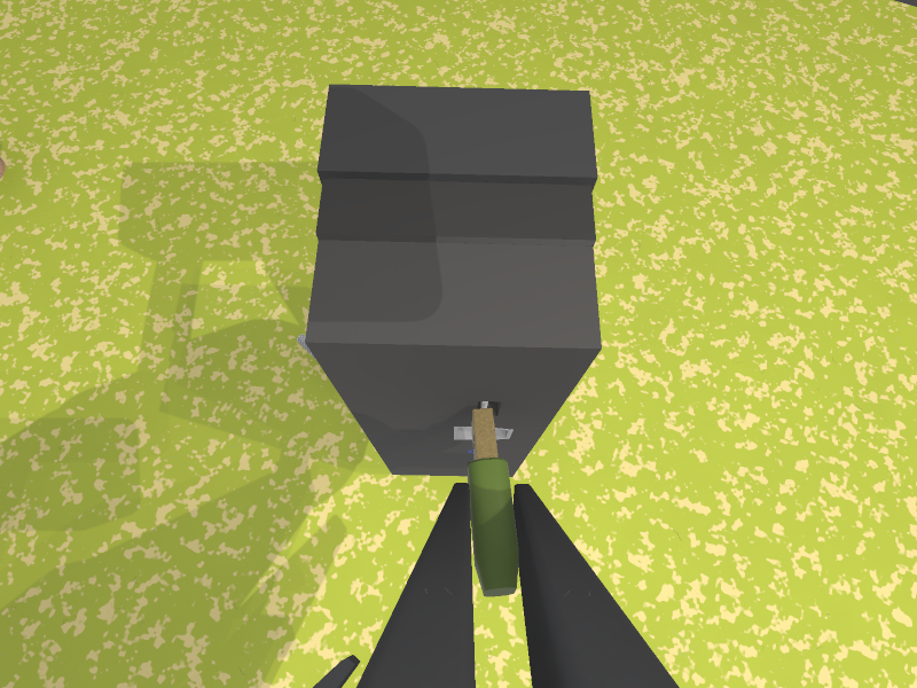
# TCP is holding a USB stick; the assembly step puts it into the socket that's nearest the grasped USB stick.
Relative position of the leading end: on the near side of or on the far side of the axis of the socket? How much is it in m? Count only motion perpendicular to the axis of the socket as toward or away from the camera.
0.000 m

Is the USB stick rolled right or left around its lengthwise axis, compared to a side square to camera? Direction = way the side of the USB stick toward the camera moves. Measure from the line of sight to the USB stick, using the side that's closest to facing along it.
right

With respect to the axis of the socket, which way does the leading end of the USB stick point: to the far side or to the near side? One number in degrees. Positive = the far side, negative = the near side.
10

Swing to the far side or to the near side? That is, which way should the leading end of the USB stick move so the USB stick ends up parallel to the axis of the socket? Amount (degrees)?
near side, 10 deg

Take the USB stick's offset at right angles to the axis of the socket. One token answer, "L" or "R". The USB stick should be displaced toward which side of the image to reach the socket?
R

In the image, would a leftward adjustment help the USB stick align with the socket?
No

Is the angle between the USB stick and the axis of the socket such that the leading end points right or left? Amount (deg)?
left, 6 deg

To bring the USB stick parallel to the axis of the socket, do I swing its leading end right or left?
right
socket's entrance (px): (488, 409)
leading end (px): (481, 419)
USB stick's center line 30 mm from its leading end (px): (495, 554)
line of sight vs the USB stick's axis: 65 deg
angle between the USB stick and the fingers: 41 deg
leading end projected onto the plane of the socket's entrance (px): (481, 409)
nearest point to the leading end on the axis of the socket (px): (488, 419)
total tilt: 12 deg
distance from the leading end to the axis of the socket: 0.002 m
